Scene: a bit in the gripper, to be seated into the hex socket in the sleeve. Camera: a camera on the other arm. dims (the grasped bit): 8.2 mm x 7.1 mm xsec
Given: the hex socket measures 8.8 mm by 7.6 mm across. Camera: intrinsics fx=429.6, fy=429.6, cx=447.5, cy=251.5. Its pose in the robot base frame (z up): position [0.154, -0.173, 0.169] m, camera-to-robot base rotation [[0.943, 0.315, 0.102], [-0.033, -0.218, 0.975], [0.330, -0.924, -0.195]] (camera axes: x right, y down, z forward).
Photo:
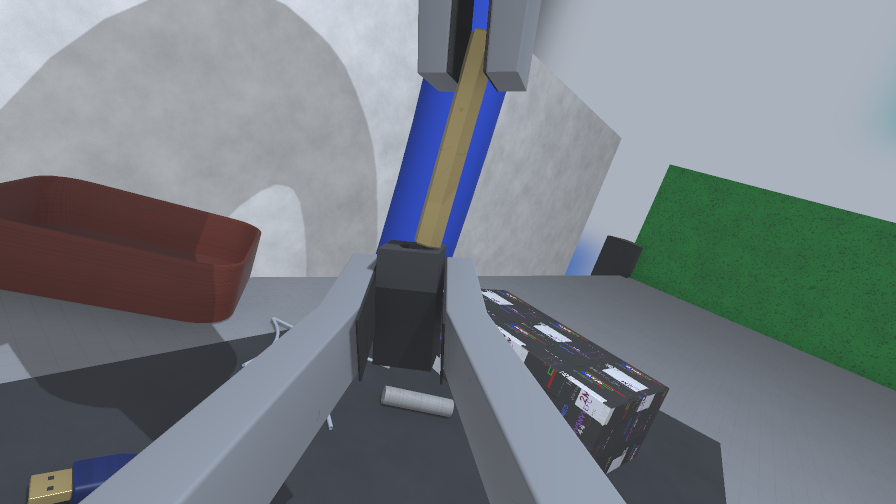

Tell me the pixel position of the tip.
[426, 245]

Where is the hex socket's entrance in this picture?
[413, 246]

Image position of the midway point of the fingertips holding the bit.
[474, 82]

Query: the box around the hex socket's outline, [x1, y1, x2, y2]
[399, 243, 428, 249]

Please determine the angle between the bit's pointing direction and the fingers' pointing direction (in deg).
11

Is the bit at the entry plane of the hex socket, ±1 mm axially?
yes

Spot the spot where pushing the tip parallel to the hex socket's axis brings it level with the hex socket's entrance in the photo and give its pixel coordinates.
[426, 247]

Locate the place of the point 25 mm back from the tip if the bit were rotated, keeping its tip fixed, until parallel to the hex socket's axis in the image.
[432, 155]

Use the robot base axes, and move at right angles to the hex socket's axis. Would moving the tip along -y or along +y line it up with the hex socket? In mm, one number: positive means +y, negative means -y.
+1

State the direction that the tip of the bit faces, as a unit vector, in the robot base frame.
[0.06, -0.05, -1.00]

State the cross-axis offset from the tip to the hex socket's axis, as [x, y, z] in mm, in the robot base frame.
[-3.6, 0.9, -1.0]

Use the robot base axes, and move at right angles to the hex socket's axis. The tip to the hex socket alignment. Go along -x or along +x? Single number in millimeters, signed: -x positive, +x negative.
+4

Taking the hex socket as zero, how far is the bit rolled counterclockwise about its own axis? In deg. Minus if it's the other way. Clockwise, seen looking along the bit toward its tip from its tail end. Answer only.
-11

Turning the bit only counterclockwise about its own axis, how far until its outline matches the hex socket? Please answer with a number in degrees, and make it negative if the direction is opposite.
+11

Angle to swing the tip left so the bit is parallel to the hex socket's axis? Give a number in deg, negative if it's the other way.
-12
